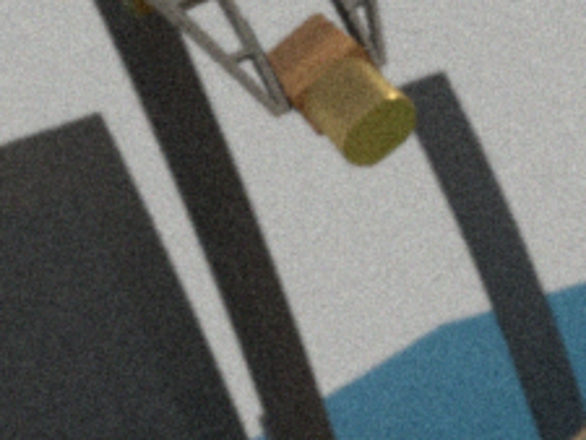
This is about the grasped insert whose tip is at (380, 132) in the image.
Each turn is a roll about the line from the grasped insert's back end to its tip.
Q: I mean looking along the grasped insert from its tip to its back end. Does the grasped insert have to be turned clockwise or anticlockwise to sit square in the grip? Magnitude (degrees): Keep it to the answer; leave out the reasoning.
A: Clockwise, 18 deg
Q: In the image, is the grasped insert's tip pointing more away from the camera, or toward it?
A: Toward
